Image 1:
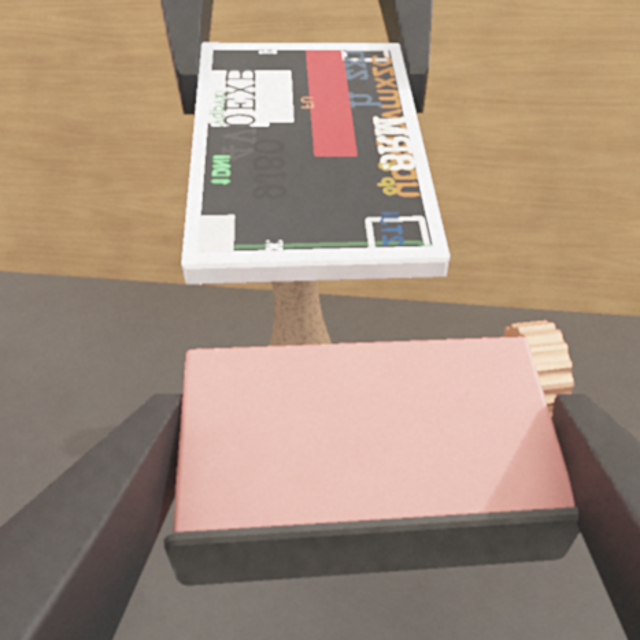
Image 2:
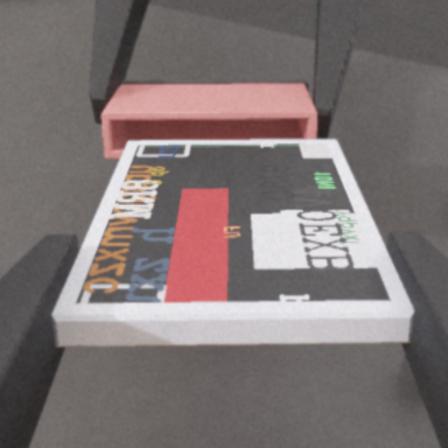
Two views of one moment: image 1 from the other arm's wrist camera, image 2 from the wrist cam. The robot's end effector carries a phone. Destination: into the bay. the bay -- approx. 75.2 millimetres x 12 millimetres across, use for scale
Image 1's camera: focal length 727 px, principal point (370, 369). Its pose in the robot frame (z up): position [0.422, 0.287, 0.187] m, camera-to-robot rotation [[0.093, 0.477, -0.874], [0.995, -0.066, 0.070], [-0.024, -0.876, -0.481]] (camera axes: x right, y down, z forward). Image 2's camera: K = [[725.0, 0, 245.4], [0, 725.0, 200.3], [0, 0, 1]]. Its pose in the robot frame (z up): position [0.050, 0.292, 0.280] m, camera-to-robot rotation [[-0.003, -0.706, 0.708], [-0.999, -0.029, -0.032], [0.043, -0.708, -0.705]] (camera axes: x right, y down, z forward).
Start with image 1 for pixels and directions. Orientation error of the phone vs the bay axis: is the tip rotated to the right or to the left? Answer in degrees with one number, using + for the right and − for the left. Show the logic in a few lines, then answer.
Tip at (318, 272)
50 mm back along its center line: (310, 159)
If it were straight, that would be at (310, 159)
The difference has a component of 0.0 px to the left
At about 3.24 px/mm, that's 0.0 / 3.24 = 0.0 mm
Its tail end leans asin(0.0 / 50) = 0° that way
Answer: 0
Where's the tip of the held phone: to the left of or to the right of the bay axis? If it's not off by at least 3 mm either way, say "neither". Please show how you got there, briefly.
Tip at (318, 272), bay at (359, 366)
Gap along the axis ≈ 29.7 mm
Pushed straight in, it lands at (324, 358)
Its miss has a component of 33.7 px to the left
Scale that way ≈ 4.09 px/mm
Offset = 33.7 / 4.09 = 8.2 mm
Answer: Left
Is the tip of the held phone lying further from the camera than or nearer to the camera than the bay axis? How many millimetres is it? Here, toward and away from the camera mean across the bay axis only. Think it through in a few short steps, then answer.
Image 1: tip at (318, 272), bay at (359, 366)
Image 2: tip at (232, 149), bay at (210, 135)
Let g be the gap along the axis, d the offset away from image 1's camera, and s the offset to the right in image 1
s ≈ -8.2 mm
In image 1 it looks 26.2 mm out along the axis: 0.78 g - 0.62 d - 0.02 s = 26.2
In image 2 it looks 4.2 mm out along the axis: 0.29 g + 0.96 d + 0.02 s = 4.2
Solving: g = 29.8 mm, d = -4.5 mm
Answer: 4.5 mm nearer
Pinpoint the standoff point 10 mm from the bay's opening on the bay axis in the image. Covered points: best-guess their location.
(356, 336)
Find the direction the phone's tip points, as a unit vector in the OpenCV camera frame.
[0.10, 0.78, -0.62]
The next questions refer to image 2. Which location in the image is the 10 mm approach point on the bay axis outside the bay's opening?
(209, 143)
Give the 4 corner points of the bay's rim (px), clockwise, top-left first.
(110, 120), (308, 119), (307, 149), (112, 150)
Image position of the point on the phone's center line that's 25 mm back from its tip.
(232, 174)
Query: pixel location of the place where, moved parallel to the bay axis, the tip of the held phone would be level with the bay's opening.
(232, 125)
